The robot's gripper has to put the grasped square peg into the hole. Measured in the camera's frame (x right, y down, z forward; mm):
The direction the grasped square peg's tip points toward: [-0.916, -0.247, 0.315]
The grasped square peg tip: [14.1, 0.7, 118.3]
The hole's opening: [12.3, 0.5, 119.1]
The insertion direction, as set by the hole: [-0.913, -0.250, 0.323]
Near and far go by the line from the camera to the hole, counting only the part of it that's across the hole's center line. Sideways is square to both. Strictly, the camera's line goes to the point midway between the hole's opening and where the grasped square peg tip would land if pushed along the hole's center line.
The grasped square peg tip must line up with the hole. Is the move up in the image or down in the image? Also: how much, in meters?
down, 0.0003 m
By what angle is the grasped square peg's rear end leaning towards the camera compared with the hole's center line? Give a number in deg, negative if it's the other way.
-1
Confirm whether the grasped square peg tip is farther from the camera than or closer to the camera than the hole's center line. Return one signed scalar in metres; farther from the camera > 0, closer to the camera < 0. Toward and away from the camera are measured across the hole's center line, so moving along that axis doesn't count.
-0.0002
